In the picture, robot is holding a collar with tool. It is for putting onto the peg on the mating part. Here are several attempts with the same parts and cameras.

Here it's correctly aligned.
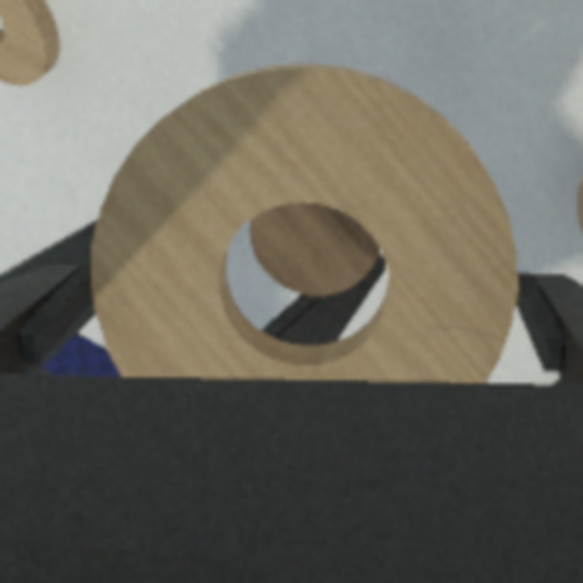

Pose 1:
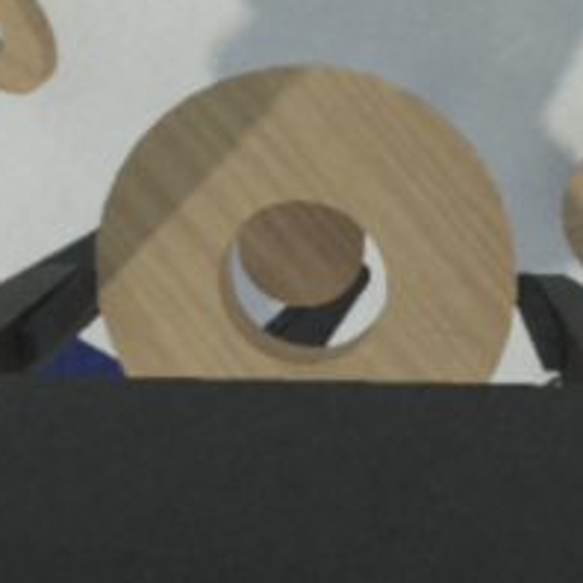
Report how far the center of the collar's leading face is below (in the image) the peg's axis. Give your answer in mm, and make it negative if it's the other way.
-3.7

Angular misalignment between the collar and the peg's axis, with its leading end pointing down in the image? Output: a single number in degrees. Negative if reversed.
+1.9

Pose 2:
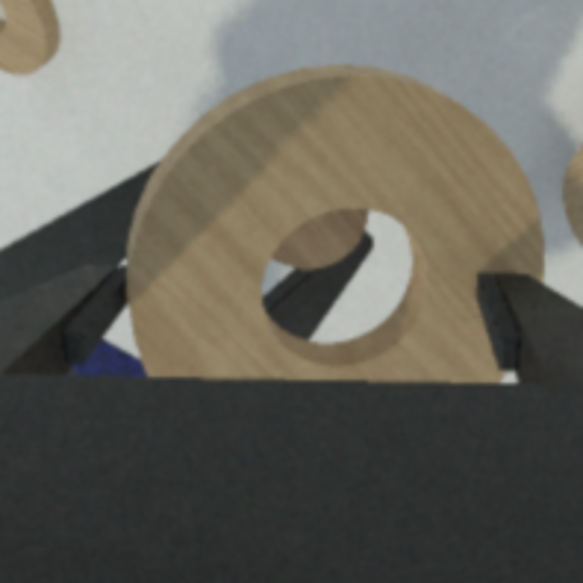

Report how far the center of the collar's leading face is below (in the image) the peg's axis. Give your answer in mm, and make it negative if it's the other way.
+2.1

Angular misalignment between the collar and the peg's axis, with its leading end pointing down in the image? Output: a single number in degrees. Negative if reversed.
-5.6

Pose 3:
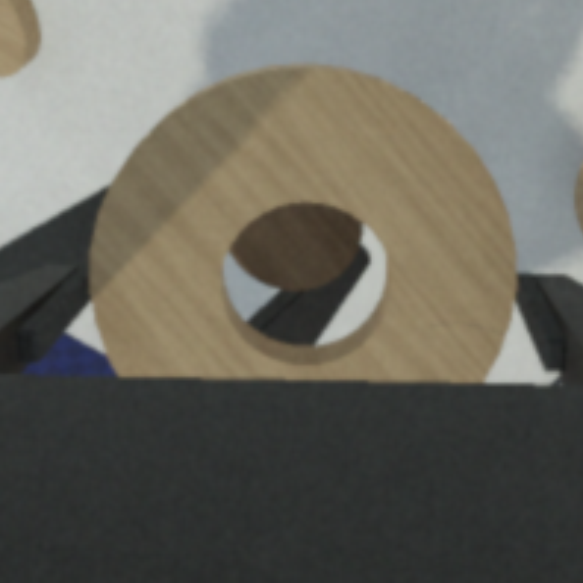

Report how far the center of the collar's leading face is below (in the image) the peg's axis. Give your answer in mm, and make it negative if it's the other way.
+4.1

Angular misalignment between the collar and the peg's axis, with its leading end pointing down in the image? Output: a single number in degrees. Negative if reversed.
+0.2

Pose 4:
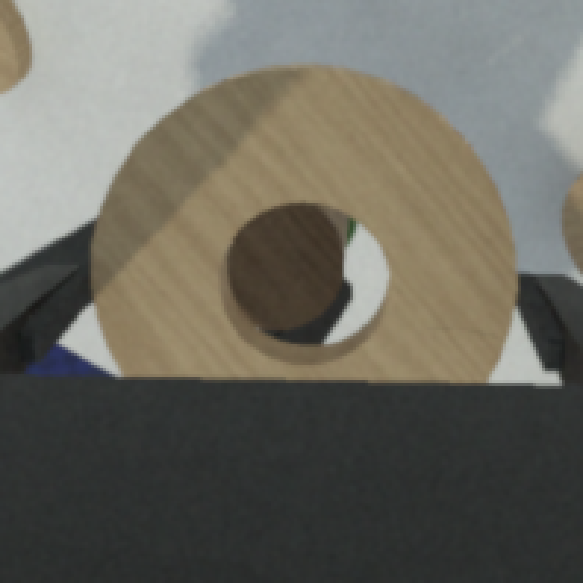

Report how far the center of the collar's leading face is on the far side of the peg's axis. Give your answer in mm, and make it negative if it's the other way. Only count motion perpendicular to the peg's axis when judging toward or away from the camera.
-3.4

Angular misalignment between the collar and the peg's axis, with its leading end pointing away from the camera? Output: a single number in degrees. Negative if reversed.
0.0

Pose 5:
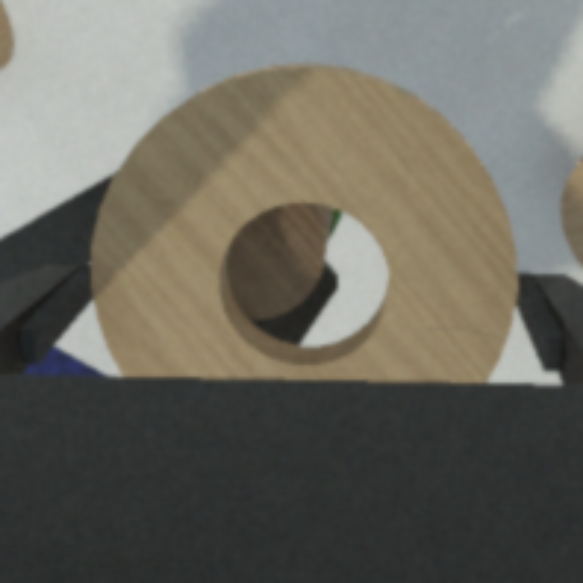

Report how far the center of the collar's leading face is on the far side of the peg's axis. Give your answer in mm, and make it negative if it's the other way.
+0.4

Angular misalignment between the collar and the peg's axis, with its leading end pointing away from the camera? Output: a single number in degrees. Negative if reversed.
0.0

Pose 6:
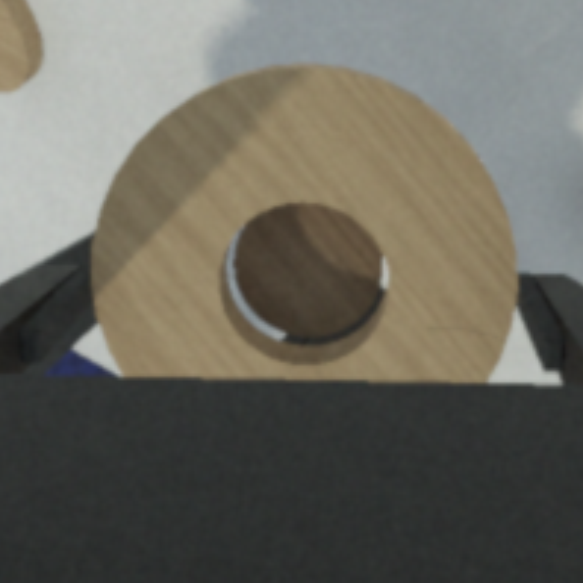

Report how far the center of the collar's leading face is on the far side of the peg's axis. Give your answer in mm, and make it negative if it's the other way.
-0.1

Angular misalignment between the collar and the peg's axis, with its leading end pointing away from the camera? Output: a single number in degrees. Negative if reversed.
0.0
